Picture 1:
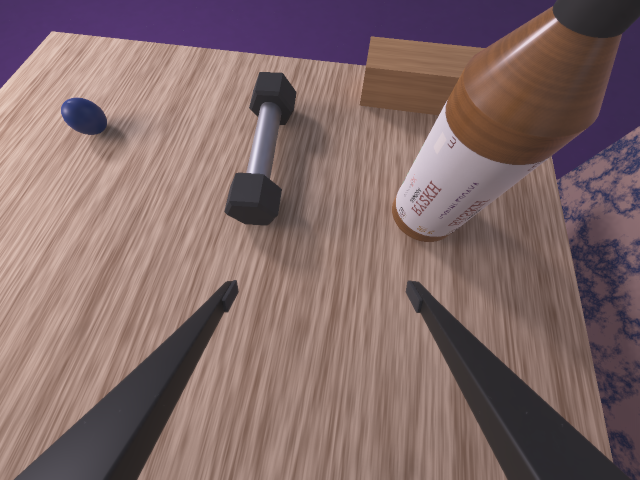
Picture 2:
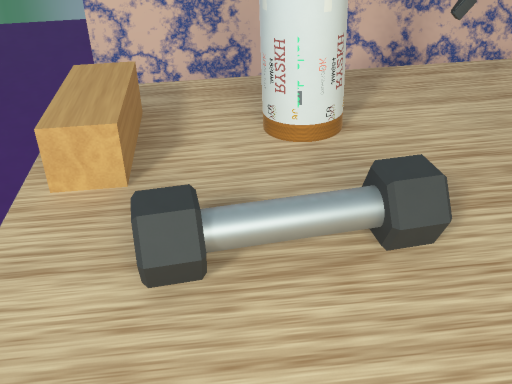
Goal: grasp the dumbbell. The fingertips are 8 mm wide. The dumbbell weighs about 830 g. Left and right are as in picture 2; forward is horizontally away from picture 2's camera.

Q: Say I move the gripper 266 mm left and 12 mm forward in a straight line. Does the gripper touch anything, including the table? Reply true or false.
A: true
